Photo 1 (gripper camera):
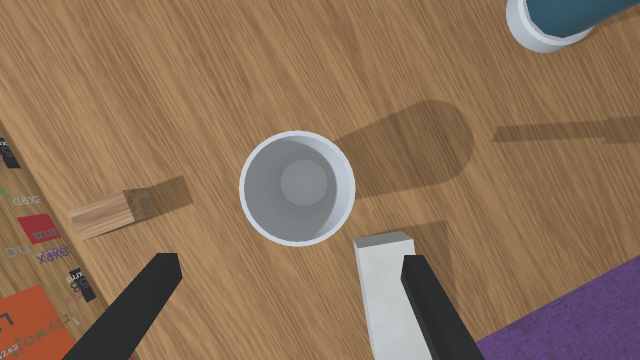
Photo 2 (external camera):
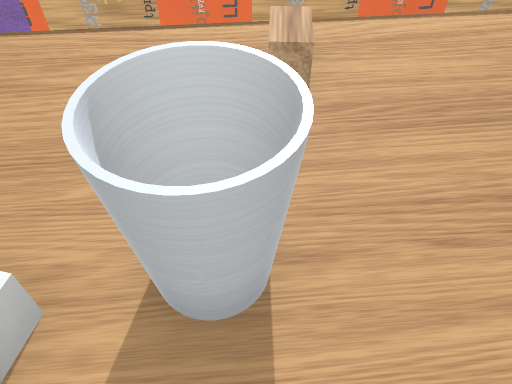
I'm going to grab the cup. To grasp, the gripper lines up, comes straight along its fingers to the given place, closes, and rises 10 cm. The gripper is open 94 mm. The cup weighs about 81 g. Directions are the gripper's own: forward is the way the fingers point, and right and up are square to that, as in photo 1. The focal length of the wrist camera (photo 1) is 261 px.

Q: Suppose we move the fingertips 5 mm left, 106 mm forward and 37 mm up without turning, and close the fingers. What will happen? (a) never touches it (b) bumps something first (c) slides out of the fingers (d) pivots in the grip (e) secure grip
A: c

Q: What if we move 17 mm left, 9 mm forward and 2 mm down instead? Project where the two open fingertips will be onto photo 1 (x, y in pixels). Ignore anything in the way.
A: (154, 254) and (358, 255)

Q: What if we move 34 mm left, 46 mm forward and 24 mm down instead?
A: (168, 246) and (320, 247)

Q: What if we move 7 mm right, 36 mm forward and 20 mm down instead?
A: (229, 251) and (390, 252)

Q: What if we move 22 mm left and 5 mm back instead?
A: (119, 272) and (351, 273)

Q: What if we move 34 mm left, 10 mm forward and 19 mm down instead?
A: (126, 282) and (321, 283)

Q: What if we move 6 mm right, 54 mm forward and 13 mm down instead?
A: (235, 223) and (382, 224)

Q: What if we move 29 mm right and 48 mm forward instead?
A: (269, 210) and (425, 211)
